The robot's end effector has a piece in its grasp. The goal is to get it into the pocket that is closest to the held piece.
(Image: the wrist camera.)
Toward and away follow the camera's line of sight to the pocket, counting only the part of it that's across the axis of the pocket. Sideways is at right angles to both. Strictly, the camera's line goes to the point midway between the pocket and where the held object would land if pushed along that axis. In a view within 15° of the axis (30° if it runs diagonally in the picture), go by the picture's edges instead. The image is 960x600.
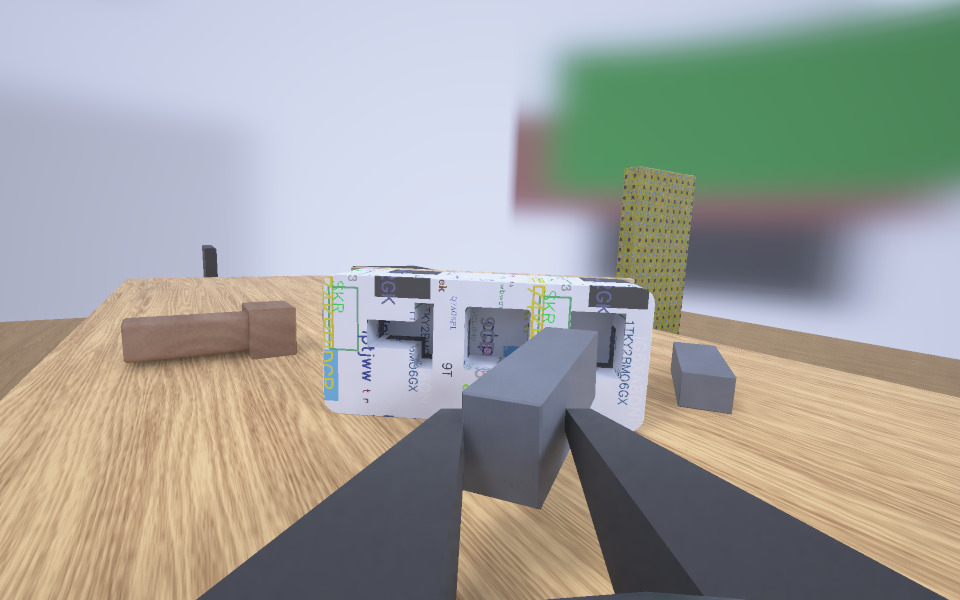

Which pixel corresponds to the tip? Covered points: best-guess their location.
(570, 361)
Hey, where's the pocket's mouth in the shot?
(596, 345)
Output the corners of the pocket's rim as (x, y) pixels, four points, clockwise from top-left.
(571, 311), (626, 313), (620, 379), (566, 376)
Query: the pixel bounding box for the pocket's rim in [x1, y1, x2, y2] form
[566, 311, 626, 379]
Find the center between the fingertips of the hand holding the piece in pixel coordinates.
(515, 417)
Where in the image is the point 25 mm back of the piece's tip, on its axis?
(555, 379)
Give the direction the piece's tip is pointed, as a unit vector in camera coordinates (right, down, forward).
[0.40, -0.16, 0.90]
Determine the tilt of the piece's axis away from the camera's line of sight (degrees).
21
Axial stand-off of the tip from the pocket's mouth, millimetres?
30.6 mm
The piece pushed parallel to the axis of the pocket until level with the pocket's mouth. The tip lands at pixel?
(563, 344)
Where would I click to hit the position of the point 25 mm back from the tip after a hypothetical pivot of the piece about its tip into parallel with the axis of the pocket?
(578, 380)
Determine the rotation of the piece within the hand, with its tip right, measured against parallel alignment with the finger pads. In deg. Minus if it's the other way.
23
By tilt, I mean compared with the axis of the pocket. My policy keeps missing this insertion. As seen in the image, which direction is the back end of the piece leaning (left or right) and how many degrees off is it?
Left, 17 degrees
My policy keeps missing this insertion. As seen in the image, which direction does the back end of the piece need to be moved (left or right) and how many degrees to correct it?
Right, 17 degrees
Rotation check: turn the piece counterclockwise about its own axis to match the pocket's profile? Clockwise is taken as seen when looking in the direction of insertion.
No
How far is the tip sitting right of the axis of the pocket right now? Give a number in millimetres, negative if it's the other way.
-13.4
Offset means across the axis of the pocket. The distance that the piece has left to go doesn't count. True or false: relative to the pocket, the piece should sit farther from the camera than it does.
True
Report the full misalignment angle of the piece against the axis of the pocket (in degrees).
19
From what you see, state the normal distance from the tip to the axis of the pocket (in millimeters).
15.9
